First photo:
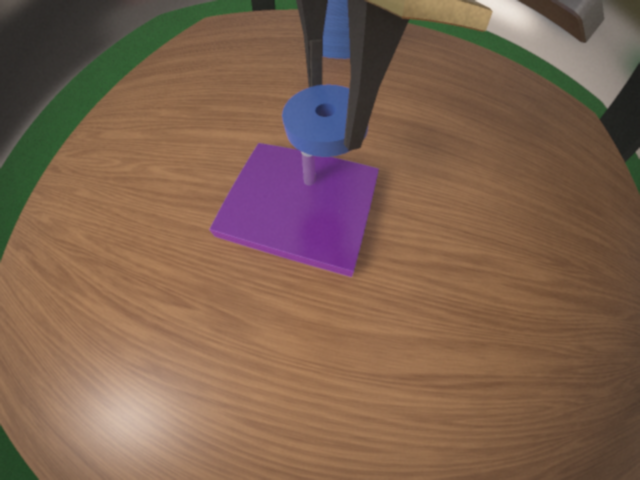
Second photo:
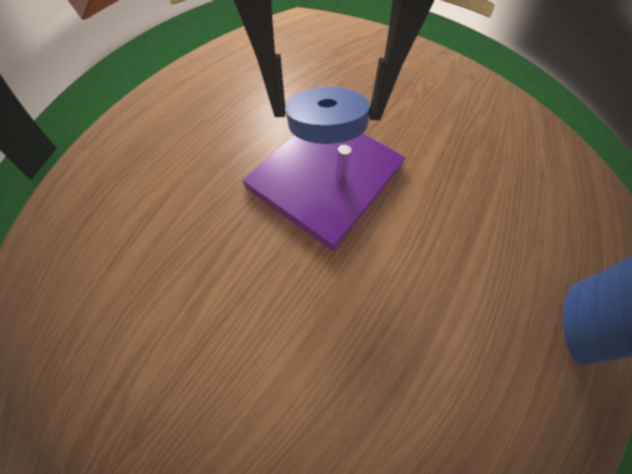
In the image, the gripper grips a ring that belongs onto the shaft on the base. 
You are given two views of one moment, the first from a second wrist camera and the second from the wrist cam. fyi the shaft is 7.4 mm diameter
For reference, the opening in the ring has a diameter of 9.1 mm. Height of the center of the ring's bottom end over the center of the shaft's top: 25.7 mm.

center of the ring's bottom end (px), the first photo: (326, 125)
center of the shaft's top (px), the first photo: (308, 151)
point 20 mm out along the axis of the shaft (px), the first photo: (307, 124)
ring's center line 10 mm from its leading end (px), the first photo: (325, 110)
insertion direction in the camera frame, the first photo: [0.00, 0.41, 0.91]
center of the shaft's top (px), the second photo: (344, 149)
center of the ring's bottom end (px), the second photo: (328, 121)
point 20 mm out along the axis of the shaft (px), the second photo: (348, 122)
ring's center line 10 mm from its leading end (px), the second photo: (327, 103)
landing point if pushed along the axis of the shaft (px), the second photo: (326, 156)
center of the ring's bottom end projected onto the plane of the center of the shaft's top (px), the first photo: (325, 161)
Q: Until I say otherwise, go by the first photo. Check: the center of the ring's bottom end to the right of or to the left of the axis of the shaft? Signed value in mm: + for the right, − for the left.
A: 9.6
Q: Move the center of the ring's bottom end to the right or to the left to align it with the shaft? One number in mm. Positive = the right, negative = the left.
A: -9.6
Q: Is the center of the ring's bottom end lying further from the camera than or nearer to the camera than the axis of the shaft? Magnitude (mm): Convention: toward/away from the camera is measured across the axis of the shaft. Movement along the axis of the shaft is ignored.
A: nearer, 7.8 mm
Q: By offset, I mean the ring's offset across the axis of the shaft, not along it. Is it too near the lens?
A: Yes
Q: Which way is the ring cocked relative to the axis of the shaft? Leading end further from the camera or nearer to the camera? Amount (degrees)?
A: further, 7°
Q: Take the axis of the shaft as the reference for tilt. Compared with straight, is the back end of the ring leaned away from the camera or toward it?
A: Toward the camera
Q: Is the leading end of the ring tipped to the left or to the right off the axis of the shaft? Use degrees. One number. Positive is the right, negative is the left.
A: 5
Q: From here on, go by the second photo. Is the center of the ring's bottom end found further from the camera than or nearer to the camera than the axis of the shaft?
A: nearer
